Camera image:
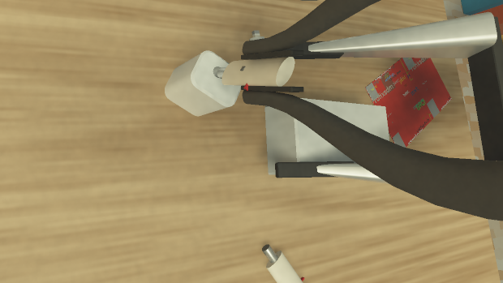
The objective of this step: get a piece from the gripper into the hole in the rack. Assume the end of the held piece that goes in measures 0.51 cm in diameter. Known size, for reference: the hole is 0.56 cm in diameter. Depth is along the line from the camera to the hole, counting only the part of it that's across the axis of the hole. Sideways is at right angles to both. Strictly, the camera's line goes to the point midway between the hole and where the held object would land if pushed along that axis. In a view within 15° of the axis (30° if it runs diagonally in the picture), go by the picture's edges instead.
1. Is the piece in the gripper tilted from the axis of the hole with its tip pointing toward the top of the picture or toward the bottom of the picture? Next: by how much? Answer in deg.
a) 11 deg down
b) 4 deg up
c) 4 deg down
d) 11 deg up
d

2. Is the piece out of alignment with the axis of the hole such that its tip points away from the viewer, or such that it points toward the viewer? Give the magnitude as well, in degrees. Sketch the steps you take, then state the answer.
Tip at [221, 73]
30 mm back along its center line: [255, 72]
If it were straight, that would be at [257, 56]
The difference has a component of 7.2 px toward the viewer
At about 1.91 px/mm, that's 7.2 / 1.91 = 3.8 mm
Its rear end leans asin(3.8 / 30) = 7° that way, so its tip points away from the viewer
Final answer: Away, 7 deg

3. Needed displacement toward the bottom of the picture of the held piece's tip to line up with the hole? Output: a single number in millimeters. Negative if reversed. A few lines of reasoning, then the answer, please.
Tip at [221, 73], hole at [218, 72]
Gap along the axis ≈ 2.6 mm
Pushed straight in, it lands at [218, 74]
Its miss has a component of 2.4 px toward the bottom of the picture
Scale that way ≈ 2.07 px/mm
Offset = 2.4 / 2.07 = 1.2 mm
Final answer: -1.2
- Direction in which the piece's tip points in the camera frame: [-0.44, 0.00, 0.90]
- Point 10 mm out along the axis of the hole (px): [228, 67]
